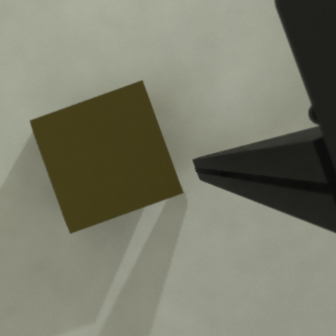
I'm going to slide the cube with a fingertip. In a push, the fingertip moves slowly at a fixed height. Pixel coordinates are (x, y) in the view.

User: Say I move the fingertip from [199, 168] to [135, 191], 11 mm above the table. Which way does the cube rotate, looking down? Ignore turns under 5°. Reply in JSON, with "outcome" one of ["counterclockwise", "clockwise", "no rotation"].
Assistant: {"outcome": "clockwise"}

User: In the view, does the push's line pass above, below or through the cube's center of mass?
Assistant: Below it

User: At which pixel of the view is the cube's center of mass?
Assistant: [98, 158]

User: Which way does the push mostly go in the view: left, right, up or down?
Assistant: left
